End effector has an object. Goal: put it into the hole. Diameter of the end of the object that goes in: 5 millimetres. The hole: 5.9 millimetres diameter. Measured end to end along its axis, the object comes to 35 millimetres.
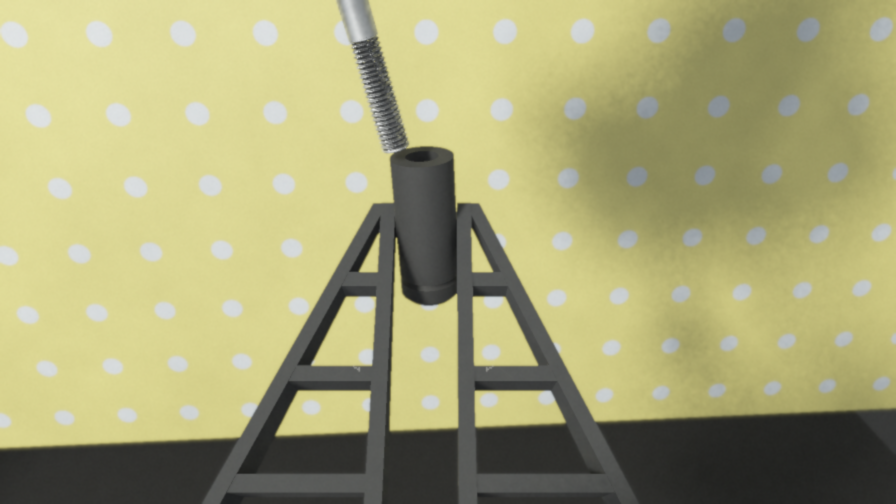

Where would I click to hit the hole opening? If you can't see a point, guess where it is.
[421, 156]
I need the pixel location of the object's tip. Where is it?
[396, 148]
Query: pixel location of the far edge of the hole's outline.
[421, 150]
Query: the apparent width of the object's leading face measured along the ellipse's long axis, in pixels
28 px
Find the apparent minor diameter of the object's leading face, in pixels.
8 px
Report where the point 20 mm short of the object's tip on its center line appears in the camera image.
[360, 28]
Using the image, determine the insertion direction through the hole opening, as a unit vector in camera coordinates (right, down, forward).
[0.04, 0.89, 0.46]
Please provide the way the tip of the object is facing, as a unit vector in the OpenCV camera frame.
[0.24, 0.86, 0.45]
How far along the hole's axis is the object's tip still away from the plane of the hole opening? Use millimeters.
2.4 mm
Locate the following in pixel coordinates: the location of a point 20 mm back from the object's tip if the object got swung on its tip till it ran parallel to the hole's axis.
[385, 24]
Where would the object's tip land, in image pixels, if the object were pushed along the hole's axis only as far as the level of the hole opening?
[397, 161]
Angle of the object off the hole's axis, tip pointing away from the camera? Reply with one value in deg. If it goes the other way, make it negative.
-1.2
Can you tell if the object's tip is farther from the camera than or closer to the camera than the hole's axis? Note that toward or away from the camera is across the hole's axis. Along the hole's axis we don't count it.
Closer
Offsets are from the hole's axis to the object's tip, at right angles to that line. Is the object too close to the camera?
Yes.
